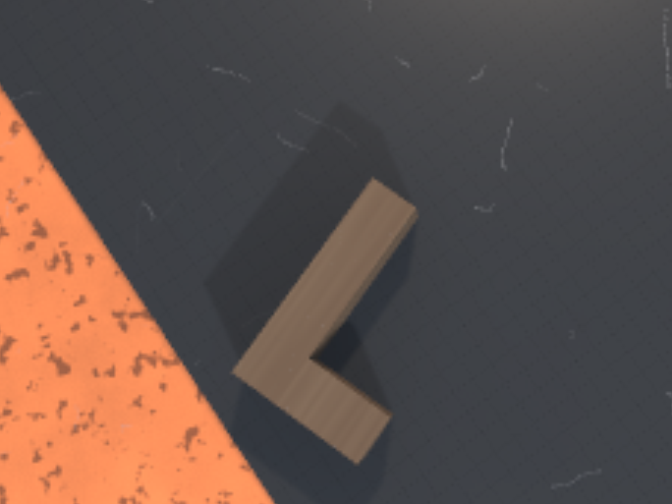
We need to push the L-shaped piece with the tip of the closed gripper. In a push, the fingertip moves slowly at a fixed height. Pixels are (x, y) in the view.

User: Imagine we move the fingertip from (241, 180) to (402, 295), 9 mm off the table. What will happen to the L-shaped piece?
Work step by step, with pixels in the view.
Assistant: In the view, it goes mostly right.
The center of mass is at (331, 325).
The push's line passes above the center of mass.
Pushing right, above the center of mass, turns it clockwise.
Answer: It slides, and turns clockwise by about 45° (seen from above).
